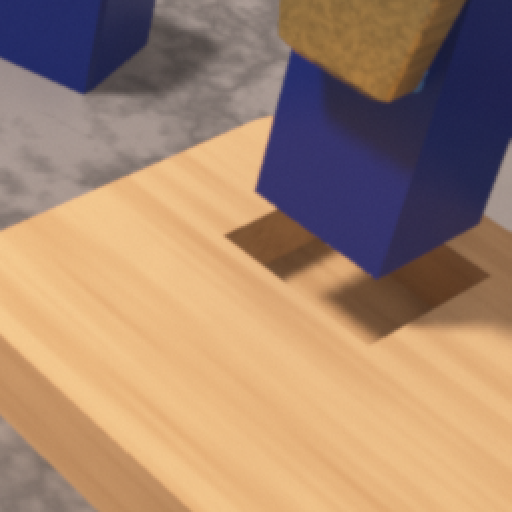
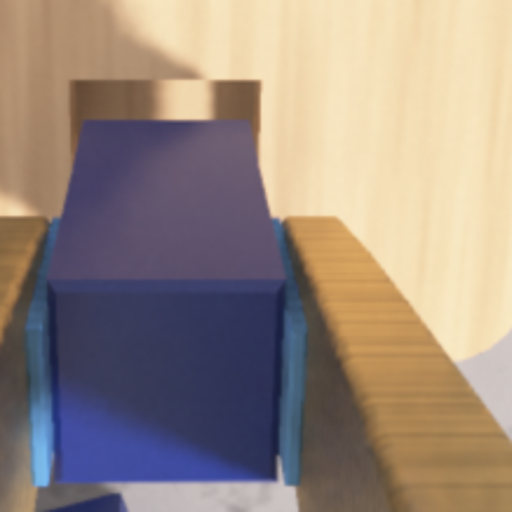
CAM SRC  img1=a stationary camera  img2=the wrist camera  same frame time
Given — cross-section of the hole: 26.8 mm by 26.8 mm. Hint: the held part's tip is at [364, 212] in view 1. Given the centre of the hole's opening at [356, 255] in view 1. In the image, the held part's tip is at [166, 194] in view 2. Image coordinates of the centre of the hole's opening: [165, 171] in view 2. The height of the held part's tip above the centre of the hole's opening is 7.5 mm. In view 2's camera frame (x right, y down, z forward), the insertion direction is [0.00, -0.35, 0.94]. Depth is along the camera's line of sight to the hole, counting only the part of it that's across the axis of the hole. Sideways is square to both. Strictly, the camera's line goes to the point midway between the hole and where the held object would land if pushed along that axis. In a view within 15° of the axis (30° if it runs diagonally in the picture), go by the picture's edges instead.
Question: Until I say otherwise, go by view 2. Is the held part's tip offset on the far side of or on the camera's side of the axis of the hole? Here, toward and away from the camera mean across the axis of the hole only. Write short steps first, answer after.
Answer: View 2: tip at [166, 194], hole at [165, 171]
View 1: tip at [364, 212], hole at [356, 255]
Let g be the gap along the axis, d the offset away from view 2's camera, and s the offset to the right in view 2
s ≈ 0.1 mm
In view 2 it looks 3.1 mm out along the axis: 0.33 g + 0.94 d = 3.1
In view 1 it looks 6.1 mm out along the axis: 0.8 g + 0.3 d - 0.53 s = 6.1
Solving: g = 7.4 mm, d = 0.7 mm
So: Far side
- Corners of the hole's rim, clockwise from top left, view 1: [222, 235], [344, 176], [491, 275], [369, 346]
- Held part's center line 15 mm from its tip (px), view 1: [391, 126]
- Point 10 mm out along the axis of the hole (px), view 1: [373, 201]
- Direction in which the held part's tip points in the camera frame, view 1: [-0.06, 0.81, 0.58]
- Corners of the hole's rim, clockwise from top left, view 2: [68, 80], [261, 80], [256, 257], [74, 257]
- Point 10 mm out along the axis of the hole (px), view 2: [165, 195]
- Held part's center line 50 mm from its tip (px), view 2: [166, 376]
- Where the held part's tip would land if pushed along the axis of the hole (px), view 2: [166, 175]
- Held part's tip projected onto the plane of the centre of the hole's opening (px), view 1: [351, 253]
